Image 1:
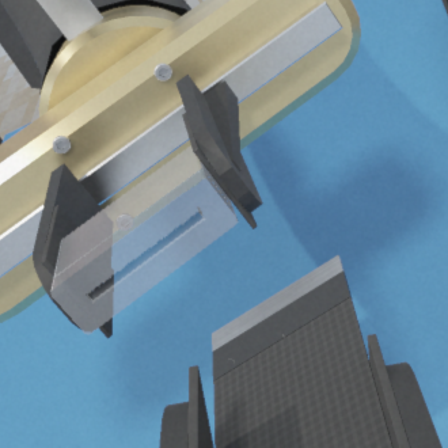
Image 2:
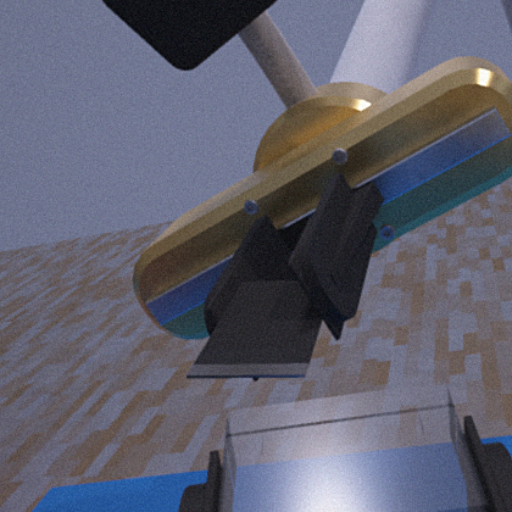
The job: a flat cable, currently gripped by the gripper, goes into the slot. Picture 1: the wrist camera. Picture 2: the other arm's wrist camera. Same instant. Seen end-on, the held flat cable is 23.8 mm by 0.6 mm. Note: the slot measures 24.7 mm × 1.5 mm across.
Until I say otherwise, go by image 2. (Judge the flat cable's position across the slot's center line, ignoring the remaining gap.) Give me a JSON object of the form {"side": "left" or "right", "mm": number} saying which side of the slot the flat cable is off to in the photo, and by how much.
{"side": "left", "mm": 16.5}

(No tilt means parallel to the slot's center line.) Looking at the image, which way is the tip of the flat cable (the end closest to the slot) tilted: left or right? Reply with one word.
left

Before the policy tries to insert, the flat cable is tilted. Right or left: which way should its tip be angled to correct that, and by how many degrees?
Right, 12 degrees

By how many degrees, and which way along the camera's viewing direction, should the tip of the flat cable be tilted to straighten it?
6° away from the camera

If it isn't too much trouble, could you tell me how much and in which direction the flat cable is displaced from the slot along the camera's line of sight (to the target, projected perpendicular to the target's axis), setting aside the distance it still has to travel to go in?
10.3 mm away from the camera

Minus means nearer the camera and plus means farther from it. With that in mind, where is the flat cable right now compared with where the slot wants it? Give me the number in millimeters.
+10.3 mm
